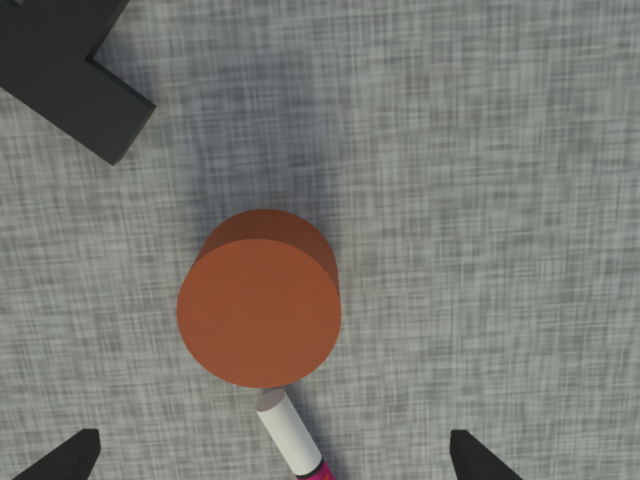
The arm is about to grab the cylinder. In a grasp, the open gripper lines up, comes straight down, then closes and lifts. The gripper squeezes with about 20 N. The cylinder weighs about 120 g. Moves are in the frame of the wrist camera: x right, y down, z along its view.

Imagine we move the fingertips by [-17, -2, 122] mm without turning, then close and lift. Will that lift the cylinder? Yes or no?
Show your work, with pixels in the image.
Open fingertips: [160, 345] and [354, 346]
Their height above the table: 16 mm
Way in: clear.
The fingers overlap it by 26 mm from their tips.
They meet a corner or a slope.
That's too steep for friction to hold.
Answer: No
